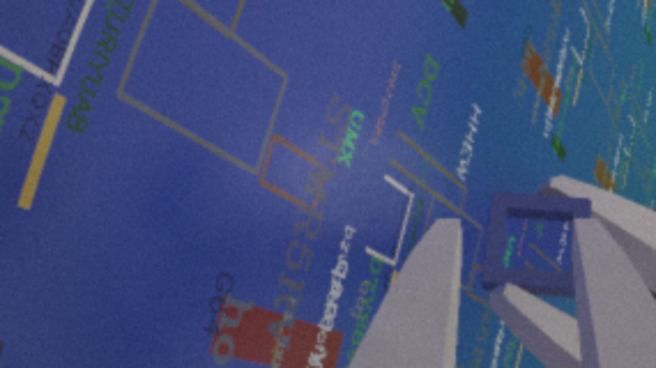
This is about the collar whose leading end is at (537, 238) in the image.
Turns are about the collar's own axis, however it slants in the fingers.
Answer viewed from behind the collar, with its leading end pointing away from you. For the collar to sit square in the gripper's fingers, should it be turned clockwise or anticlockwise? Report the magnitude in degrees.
15 deg anticlockwise
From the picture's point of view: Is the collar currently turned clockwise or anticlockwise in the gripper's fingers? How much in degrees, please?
15 deg anticlockwise
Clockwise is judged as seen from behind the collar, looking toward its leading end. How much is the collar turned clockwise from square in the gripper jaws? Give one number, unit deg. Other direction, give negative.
15
